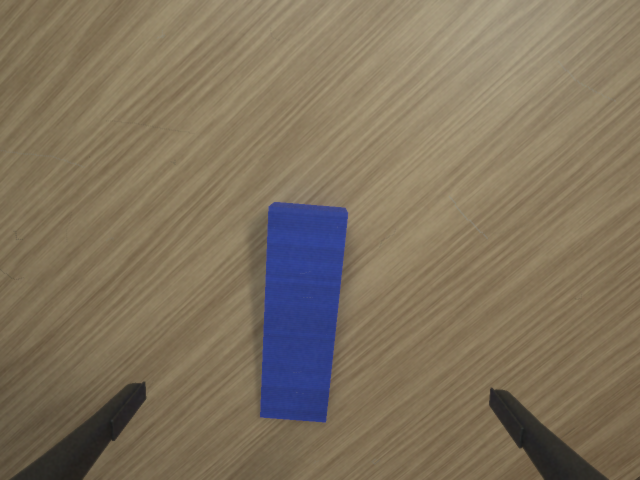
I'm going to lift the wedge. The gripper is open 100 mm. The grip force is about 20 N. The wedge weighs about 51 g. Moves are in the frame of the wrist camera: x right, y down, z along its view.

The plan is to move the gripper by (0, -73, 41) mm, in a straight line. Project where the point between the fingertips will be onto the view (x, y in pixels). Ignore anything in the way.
(317, 165)

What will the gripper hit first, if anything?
Nothing
